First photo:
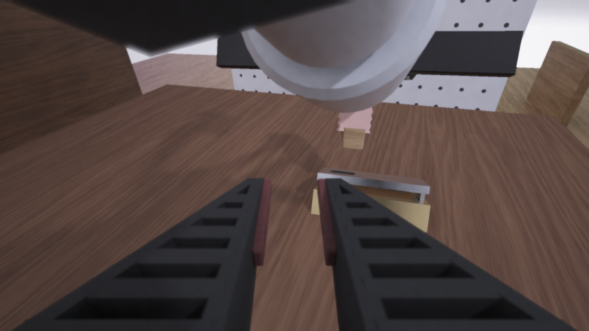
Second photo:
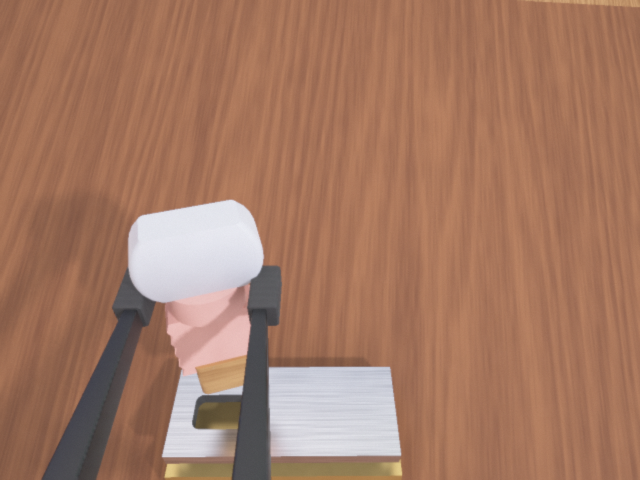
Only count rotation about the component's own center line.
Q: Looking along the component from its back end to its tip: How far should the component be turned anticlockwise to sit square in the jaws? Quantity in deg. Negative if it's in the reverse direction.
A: -16

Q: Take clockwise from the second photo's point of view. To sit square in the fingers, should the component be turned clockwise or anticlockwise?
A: clockwise

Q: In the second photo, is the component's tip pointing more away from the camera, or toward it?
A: away

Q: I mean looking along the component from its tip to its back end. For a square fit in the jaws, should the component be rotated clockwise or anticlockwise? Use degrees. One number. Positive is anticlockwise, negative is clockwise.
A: 16
